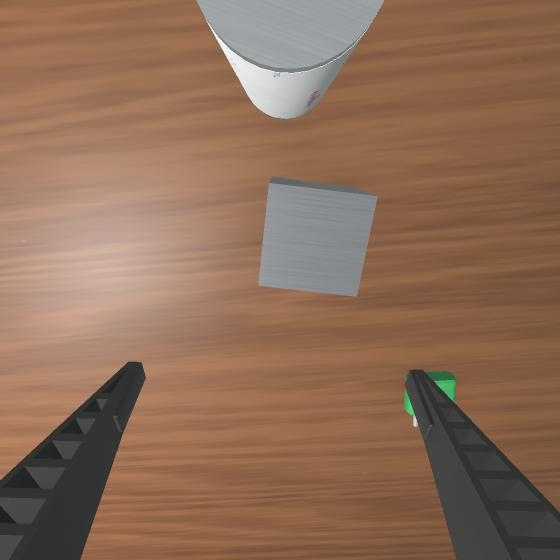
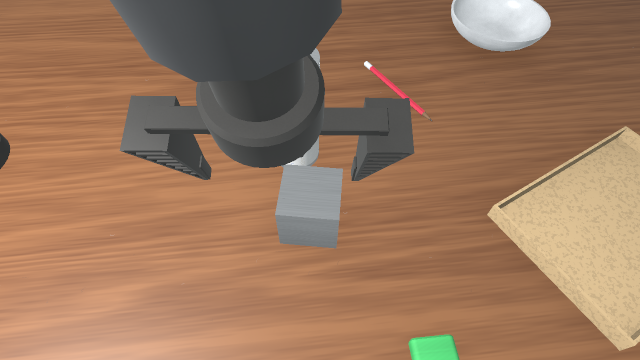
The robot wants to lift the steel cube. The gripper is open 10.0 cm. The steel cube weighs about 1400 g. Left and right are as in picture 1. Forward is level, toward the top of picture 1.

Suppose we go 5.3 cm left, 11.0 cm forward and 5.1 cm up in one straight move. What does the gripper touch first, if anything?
Nothing
